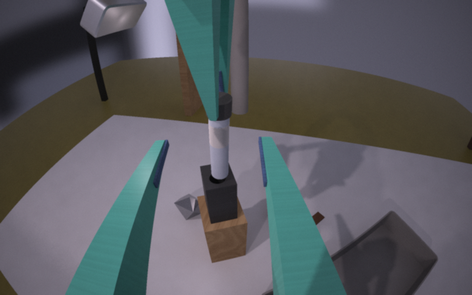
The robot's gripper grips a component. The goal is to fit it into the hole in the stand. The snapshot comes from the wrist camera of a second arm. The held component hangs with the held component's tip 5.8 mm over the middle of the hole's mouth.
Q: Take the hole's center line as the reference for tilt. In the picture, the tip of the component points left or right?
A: left
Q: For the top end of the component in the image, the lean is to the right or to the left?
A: right
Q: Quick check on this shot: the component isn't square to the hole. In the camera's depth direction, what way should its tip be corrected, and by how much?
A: Toward the camera, 8°
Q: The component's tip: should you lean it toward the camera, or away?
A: toward
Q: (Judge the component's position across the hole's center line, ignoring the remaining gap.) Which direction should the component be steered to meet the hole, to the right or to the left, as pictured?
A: It should be steered to the left.
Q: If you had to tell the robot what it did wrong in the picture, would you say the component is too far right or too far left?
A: I'd say it's too far right.
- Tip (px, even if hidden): (219, 173)
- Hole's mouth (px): (217, 177)
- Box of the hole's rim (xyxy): [209, 172, 226, 183]
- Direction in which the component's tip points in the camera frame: [-0.04, 0.73, 0.68]
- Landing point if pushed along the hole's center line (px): (220, 177)
